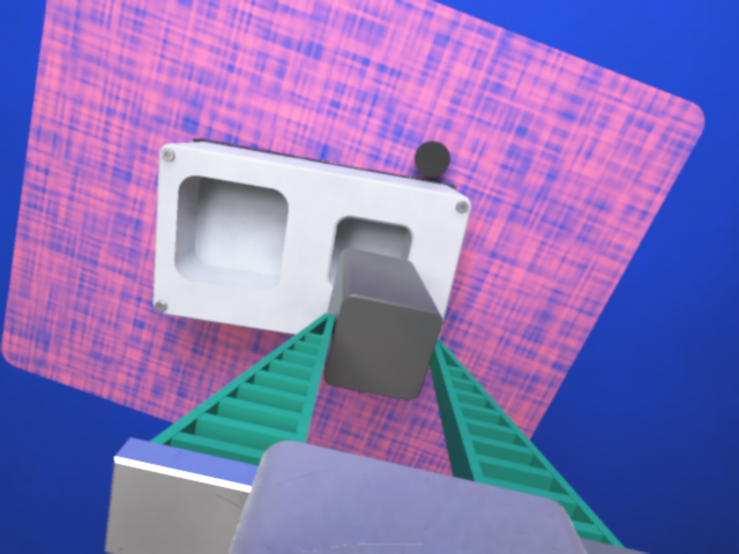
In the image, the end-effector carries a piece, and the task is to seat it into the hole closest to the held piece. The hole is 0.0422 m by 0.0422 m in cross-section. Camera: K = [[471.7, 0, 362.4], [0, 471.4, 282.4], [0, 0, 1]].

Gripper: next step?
Swing the piece's tail end 3 degrees to the left, pivoting on its leading end. Roll it 4 degrees anticlockwise, as seen from its tail end. Move the piece 3.3 mm toward the viewer. Then push it straight in.
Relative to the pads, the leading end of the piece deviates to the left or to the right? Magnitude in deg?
Left, 5 degrees
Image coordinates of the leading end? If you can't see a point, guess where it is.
[370, 289]
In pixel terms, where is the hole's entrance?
[369, 259]
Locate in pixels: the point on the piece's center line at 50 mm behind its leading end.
[379, 334]
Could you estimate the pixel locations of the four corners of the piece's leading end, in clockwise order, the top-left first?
[343, 247], [415, 263], [396, 328], [327, 314]
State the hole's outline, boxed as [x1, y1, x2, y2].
[326, 215, 414, 301]
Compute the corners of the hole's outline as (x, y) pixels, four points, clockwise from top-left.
[338, 215], [414, 229], [399, 301], [326, 289]
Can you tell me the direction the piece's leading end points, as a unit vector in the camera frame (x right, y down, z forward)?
[-0.05, -0.32, 0.95]
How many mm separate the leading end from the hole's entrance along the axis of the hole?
Hard to tell from nearly end-on: roughly 25 to 52 mm. A look from the side would help.
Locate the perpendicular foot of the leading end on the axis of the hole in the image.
[371, 282]
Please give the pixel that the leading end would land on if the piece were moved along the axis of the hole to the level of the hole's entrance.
[369, 265]
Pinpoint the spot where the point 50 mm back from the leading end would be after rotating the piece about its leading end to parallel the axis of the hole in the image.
[373, 331]
